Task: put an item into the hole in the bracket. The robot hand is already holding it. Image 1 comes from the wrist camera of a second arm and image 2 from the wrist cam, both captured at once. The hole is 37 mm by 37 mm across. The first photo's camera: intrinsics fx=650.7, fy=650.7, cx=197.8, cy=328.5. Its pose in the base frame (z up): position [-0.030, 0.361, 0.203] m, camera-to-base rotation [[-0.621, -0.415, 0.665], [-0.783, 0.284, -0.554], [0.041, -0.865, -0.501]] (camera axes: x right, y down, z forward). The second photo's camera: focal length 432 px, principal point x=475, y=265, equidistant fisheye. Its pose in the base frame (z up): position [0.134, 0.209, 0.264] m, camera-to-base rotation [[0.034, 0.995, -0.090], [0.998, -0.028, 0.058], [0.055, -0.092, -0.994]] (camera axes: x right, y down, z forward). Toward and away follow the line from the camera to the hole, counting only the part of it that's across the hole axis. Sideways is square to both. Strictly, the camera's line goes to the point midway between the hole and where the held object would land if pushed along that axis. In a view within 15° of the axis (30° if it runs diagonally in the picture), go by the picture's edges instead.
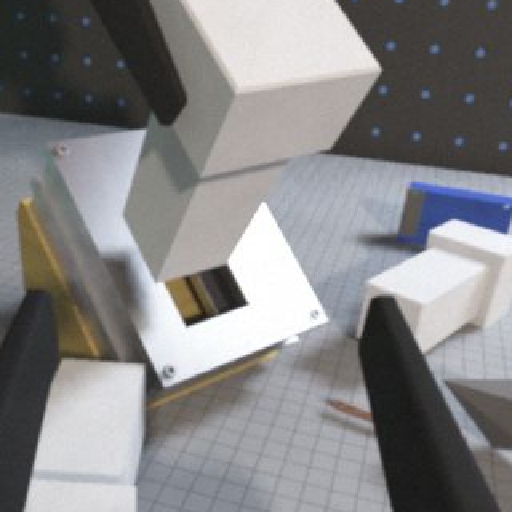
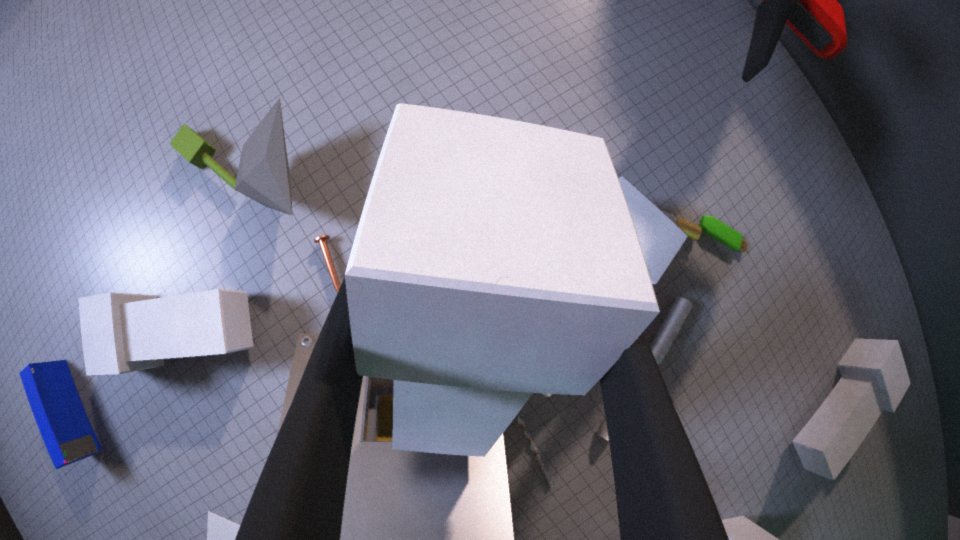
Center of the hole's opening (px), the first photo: x=200, y=279
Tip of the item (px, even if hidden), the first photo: x=174, y=240
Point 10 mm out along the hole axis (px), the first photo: x=210, y=269
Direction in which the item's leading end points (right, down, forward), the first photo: [-0.27, 0.43, 0.86]
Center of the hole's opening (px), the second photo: x=406, y=402
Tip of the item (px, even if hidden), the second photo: x=441, y=412
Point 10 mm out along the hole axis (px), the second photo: x=403, y=391
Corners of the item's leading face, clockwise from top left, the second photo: x=403, y=371, x=482, y=379, x=481, y=454, x=395, y=447
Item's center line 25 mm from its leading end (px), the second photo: x=448, y=387
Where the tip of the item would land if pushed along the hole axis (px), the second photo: x=443, y=430
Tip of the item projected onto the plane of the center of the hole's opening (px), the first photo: x=158, y=260

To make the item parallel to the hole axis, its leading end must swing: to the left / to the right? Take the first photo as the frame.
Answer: Left

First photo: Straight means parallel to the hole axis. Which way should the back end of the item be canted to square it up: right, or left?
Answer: It should be canted right.

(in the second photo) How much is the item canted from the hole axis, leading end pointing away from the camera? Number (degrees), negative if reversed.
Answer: 8
